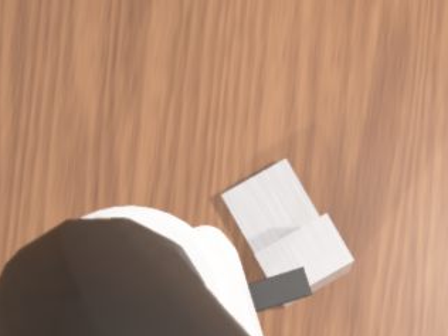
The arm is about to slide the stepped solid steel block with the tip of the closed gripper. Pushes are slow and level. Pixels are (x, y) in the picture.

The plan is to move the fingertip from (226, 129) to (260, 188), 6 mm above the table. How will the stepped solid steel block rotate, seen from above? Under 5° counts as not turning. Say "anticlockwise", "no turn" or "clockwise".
no turn
